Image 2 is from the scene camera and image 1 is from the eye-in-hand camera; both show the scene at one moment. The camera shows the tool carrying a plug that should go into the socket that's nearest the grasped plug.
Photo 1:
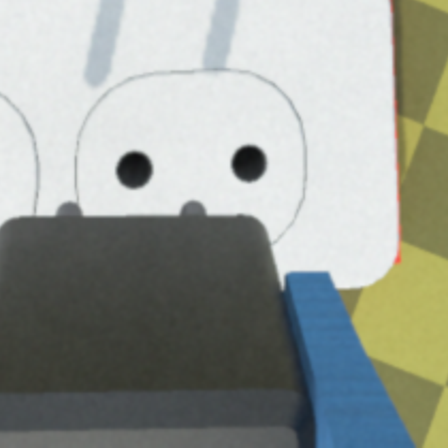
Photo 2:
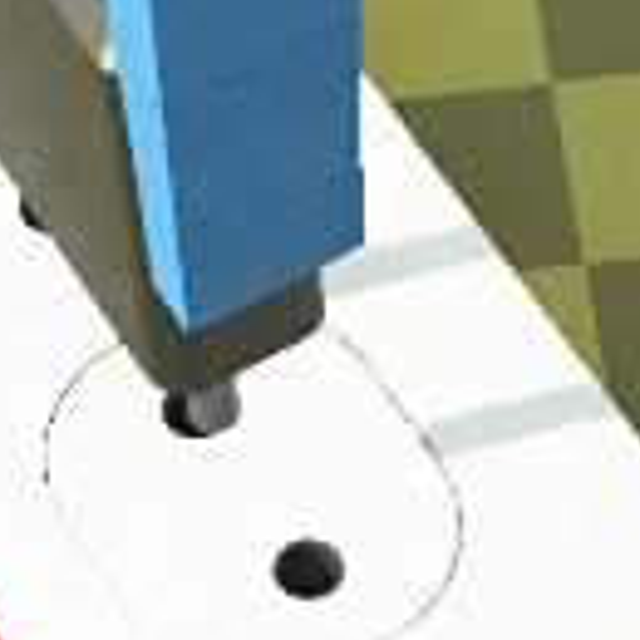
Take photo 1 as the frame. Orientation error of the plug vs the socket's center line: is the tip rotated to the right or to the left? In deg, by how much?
Right, 3°
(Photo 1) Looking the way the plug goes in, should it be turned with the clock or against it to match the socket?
Against it
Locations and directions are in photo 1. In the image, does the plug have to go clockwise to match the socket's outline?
No.
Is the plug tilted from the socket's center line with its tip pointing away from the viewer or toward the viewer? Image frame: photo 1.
Toward
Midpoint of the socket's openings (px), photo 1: [192, 166]
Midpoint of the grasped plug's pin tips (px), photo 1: [131, 213]
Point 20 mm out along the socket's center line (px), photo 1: [206, 217]
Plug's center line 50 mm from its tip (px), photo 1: [131, 420]
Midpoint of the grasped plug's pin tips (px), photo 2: [162, 337]
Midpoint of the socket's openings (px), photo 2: [252, 488]
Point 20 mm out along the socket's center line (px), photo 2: [248, 356]
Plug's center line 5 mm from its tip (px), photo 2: [156, 302]
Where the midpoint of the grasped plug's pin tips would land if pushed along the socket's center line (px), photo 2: [166, 411]
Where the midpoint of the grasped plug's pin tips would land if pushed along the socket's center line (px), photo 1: [127, 184]
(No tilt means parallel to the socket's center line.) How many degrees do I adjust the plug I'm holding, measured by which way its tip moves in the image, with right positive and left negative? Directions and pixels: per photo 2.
-3°
